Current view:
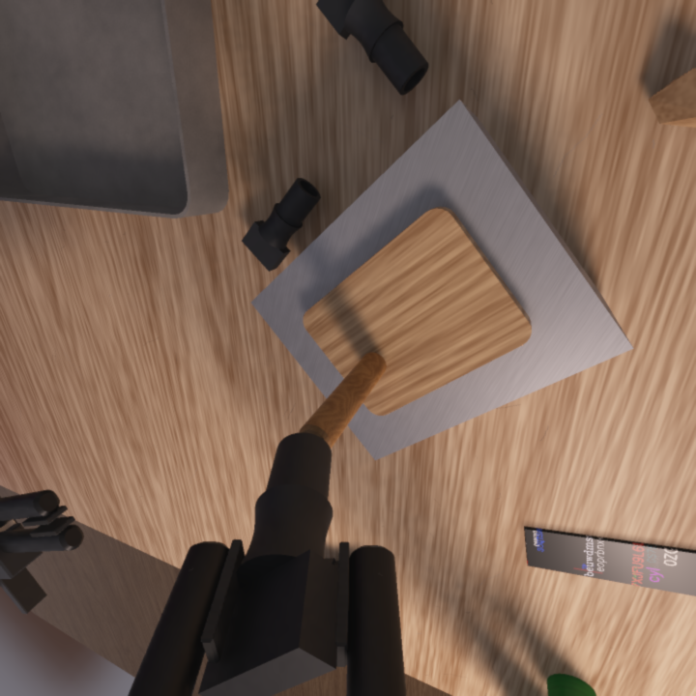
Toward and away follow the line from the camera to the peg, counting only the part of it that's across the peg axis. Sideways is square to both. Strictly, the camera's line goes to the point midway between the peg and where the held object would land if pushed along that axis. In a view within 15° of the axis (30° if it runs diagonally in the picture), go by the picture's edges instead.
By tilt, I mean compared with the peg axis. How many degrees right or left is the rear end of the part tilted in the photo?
20.0° right.

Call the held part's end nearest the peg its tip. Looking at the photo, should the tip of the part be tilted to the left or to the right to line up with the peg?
To the right.

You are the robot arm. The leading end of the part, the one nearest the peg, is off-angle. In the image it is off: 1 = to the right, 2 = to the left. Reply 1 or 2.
2
